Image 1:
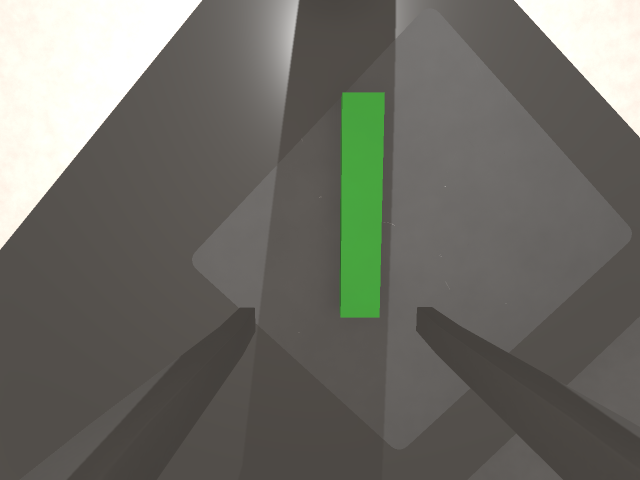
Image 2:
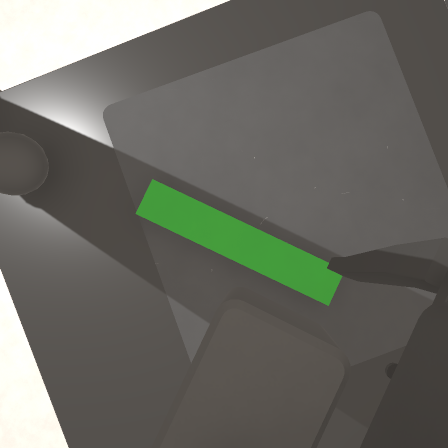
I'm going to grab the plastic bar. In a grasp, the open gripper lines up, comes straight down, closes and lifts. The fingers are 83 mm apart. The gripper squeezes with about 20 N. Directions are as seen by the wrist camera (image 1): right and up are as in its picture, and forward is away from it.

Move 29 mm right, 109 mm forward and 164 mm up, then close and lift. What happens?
It's held firmly, and lifts cleanly.

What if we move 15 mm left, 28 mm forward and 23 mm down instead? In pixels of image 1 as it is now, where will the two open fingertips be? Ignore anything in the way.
(242, 343) and (375, 342)

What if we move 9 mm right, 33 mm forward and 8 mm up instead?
(282, 290) and (411, 290)

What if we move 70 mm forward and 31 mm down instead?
(277, 331) and (382, 330)

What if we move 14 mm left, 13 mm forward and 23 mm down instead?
(236, 353) and (383, 353)
